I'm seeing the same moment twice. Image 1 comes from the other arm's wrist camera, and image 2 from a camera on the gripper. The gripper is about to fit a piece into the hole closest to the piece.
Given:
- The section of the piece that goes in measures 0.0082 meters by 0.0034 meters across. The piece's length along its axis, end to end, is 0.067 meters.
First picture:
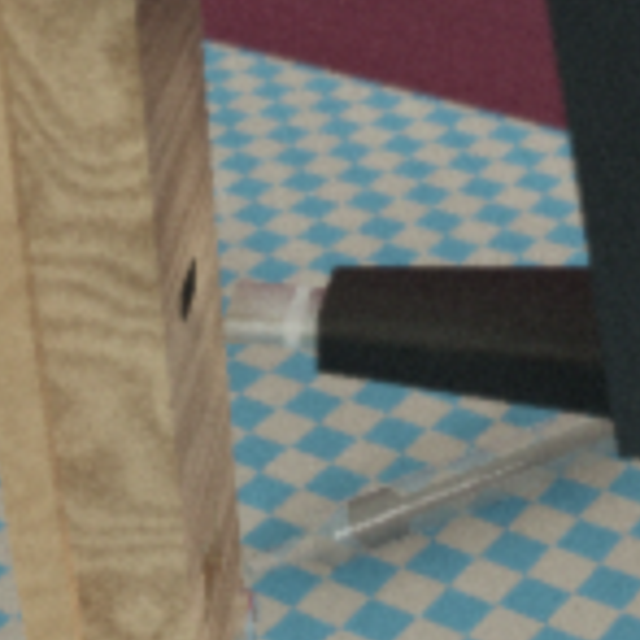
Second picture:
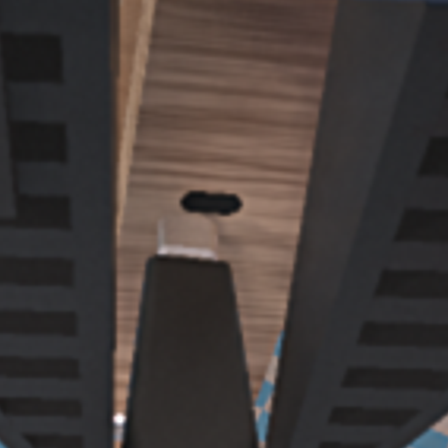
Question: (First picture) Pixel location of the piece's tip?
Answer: (232, 311)
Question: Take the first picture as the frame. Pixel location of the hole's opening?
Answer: (188, 290)
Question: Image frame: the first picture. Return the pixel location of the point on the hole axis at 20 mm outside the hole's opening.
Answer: (394, 295)
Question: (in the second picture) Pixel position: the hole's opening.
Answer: (211, 203)
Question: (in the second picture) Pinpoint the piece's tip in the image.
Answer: (187, 225)
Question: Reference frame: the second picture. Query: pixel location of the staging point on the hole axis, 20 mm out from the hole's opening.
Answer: (223, 310)
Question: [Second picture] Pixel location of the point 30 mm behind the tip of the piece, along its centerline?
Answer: (188, 401)
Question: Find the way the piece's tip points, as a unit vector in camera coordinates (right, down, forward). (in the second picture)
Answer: [0.00, -0.85, 0.52]
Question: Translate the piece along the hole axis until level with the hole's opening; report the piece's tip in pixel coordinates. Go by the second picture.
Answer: (184, 200)
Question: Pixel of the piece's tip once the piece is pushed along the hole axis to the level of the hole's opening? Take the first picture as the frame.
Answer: (181, 309)
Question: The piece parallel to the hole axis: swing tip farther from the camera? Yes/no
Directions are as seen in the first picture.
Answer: No
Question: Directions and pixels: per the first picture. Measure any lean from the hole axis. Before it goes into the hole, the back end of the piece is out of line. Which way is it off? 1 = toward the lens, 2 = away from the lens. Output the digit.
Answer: 1
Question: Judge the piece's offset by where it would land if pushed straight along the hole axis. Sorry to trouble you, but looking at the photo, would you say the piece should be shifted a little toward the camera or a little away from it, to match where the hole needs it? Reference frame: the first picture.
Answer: away
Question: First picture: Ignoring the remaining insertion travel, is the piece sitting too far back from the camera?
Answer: No.
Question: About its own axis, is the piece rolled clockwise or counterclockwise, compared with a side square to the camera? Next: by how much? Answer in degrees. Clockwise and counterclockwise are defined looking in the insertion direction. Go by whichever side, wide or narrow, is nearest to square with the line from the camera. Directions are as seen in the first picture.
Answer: Counterclockwise, 33°
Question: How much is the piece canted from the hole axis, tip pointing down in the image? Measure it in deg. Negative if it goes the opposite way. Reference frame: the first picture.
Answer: -3
